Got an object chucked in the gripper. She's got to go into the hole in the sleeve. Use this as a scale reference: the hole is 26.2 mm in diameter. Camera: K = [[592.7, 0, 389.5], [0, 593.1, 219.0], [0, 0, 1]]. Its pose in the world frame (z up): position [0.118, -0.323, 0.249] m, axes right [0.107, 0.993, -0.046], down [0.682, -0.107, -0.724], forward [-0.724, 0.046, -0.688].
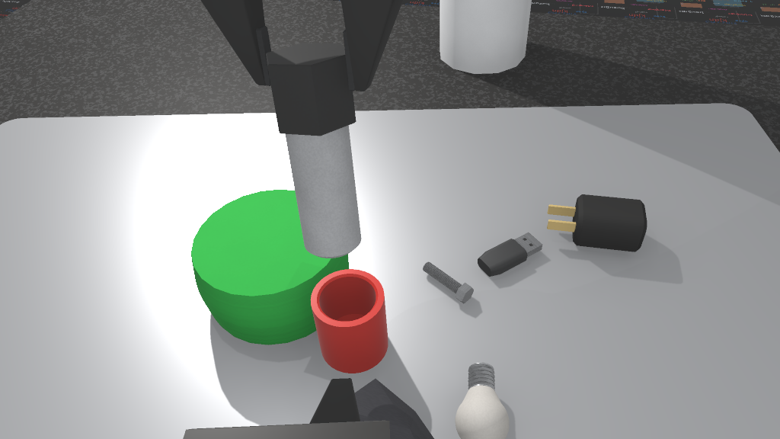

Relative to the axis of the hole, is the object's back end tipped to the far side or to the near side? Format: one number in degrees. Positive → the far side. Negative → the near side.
+13

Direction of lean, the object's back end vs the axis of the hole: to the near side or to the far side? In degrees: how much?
far side, 13°

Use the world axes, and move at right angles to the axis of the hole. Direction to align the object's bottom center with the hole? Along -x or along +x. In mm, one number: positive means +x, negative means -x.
-4.6

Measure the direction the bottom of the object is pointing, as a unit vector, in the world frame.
[0.23, 0.00, -0.97]

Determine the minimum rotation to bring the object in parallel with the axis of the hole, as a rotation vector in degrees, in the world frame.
[0, 13, 0]

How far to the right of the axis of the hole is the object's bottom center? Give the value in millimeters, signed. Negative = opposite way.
-2.5

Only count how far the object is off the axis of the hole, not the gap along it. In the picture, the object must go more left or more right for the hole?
More right

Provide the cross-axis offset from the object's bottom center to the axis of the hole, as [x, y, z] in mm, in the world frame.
[-4.6, 2.2, 0.0]

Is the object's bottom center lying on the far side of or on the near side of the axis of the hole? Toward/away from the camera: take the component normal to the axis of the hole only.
near side

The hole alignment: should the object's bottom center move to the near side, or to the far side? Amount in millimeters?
far side, 4.5 mm

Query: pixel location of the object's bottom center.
(333, 245)

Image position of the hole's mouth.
(347, 296)

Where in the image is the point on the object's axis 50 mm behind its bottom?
(317, 130)

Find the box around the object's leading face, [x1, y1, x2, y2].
[310, 232, 356, 258]

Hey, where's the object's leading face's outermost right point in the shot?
(356, 241)

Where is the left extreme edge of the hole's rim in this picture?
(319, 301)

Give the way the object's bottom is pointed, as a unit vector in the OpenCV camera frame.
[0.07, 0.86, 0.51]

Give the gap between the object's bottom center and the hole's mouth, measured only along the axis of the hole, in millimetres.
39.3 mm

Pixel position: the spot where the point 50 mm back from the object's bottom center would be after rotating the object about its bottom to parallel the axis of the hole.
(317, 145)

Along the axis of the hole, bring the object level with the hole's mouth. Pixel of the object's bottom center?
(343, 305)
